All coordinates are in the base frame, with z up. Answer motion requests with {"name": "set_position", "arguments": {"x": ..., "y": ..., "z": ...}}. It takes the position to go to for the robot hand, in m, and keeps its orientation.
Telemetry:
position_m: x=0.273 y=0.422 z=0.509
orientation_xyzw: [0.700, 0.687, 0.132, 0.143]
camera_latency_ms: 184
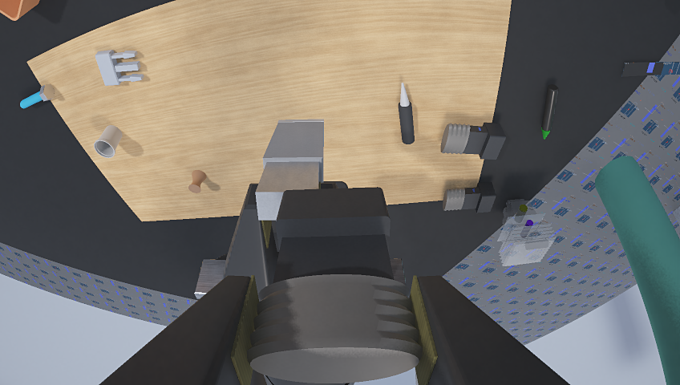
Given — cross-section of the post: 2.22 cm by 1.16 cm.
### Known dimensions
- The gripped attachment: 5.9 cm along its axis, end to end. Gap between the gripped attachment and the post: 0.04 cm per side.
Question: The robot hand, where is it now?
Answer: x=0.273 y=0.422 z=0.509
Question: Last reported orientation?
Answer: [0.700, 0.687, 0.132, 0.143]
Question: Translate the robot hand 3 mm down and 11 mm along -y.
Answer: {"name": "set_position", "arguments": {"x": 0.273, "y": 0.411, "z": 0.506}}
